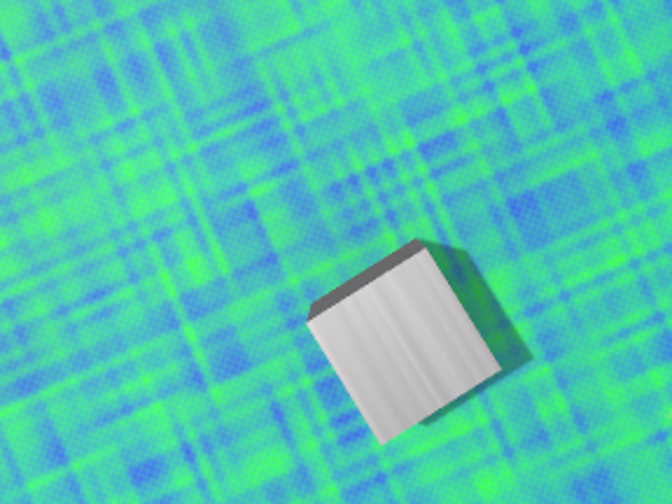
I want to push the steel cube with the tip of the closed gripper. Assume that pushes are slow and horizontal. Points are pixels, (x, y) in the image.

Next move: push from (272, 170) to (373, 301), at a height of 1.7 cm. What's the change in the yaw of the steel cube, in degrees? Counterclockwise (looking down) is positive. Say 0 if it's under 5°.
0
